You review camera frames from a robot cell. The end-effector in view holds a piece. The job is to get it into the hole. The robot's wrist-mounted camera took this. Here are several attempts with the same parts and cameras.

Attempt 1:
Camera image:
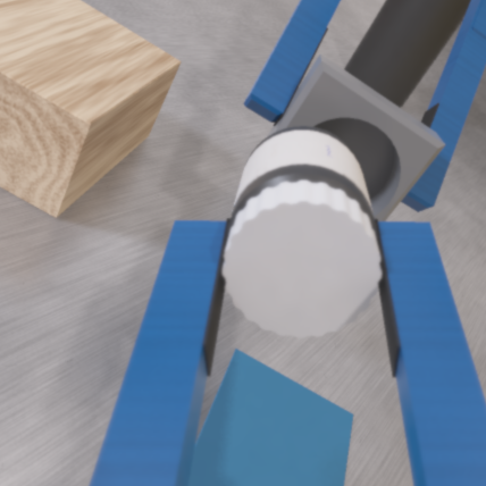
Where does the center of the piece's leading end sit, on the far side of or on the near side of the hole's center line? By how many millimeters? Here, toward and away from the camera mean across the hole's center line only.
6.8 mm to the near side
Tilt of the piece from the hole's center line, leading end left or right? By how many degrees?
0.0°
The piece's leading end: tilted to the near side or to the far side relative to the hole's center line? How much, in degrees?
0.5° to the near side
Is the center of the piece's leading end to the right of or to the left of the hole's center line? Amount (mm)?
14.0 mm left
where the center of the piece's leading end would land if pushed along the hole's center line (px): (302, 159)

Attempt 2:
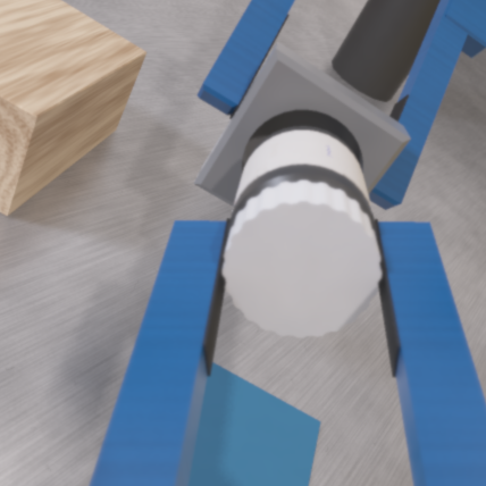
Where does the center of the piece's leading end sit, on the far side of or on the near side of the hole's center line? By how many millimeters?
0.0 mm
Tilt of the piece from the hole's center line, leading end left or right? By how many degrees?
0.0°
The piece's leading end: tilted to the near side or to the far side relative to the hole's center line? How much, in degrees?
0.0°
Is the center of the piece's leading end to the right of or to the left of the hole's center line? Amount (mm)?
0.0 mm
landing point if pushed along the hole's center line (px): (302, 169)

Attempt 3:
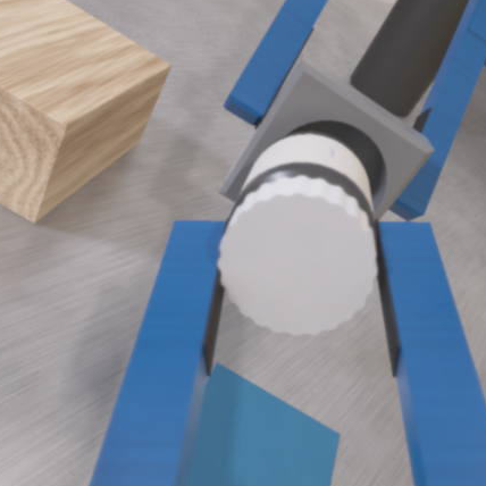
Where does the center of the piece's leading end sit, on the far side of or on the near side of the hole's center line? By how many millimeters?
1.3 mm to the near side
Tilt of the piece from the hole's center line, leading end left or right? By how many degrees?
1.7° right
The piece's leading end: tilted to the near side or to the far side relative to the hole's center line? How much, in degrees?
1.8° to the far side
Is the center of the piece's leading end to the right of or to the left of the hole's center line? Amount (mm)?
5.6 mm left
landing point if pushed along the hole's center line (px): (309, 176)

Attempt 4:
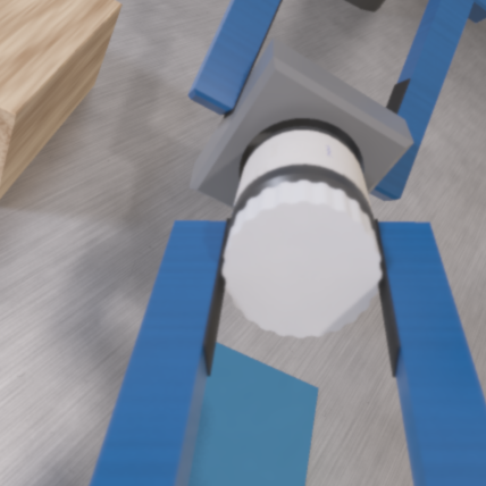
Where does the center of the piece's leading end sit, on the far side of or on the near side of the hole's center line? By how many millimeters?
0.9 mm to the near side
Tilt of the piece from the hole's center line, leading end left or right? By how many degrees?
1.5° right
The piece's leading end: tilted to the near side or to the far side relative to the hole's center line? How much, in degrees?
12.3° to the far side
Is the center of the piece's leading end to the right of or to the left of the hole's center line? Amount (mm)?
0.1 mm right
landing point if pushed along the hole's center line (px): (301, 172)

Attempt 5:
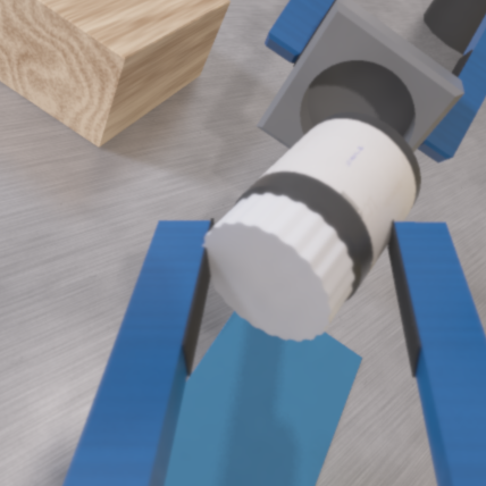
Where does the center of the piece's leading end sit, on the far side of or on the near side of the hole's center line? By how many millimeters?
1.8 mm to the far side
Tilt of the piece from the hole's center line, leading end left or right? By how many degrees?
17.6° right
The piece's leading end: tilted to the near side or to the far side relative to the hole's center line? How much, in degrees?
12.5° to the near side
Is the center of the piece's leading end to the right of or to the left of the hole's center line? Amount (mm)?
6.0 mm right
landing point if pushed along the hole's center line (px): (371, 126)

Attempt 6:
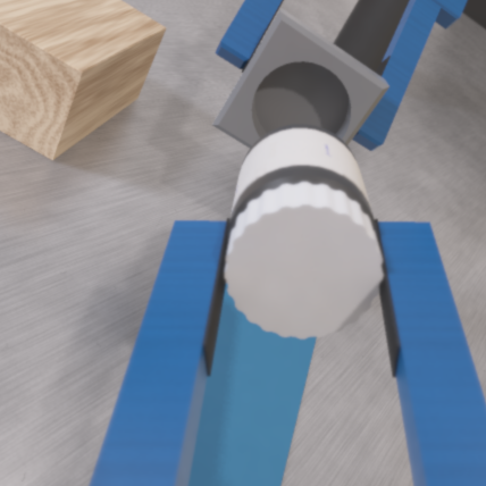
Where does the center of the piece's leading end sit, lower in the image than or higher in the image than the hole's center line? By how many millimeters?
6.2 mm lower
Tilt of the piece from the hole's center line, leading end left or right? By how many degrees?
1.4° left
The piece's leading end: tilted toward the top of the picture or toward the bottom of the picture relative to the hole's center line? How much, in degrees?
1.7° up
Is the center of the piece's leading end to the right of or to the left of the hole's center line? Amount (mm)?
0.3 mm left
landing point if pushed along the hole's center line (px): (300, 127)

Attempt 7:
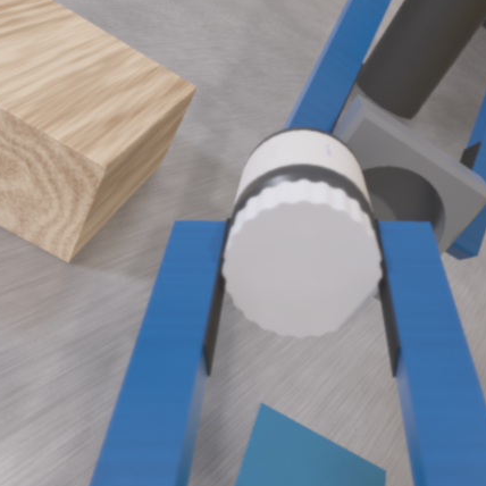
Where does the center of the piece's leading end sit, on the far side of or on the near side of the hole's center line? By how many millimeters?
19.6 mm to the near side
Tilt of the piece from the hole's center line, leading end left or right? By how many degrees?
0.1° left
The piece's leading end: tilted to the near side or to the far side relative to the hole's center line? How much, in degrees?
0.1° to the far side
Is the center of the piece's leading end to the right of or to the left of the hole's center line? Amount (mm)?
23.7 mm left
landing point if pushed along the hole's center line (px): (302, 182)

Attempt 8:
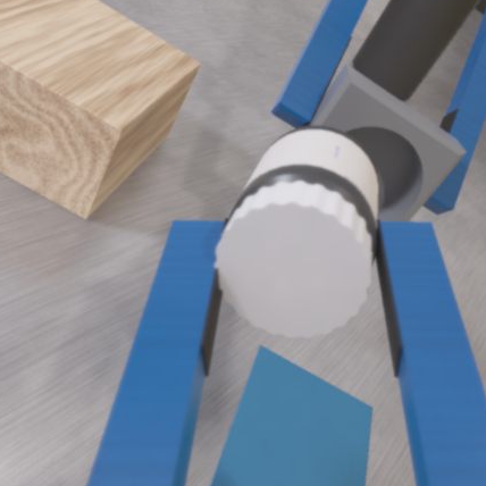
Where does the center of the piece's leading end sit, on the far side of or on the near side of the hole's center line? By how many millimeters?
14.7 mm to the near side
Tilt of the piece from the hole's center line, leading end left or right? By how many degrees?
7.3° right
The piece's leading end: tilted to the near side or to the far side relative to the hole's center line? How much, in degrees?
1.7° to the far side
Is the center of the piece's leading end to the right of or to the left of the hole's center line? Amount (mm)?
16.9 mm left
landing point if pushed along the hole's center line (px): (316, 151)
